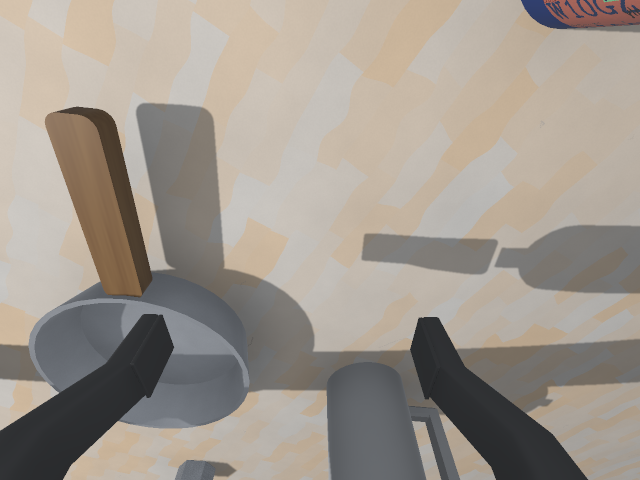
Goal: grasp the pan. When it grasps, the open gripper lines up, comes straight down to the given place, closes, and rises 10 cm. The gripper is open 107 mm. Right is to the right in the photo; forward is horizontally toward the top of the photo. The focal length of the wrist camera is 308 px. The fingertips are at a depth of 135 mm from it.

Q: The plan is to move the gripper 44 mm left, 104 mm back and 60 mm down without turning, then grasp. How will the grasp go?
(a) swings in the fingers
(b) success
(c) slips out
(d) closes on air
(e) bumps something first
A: a

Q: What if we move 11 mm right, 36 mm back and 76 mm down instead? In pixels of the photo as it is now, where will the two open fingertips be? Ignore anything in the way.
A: (241, 280) and (392, 282)
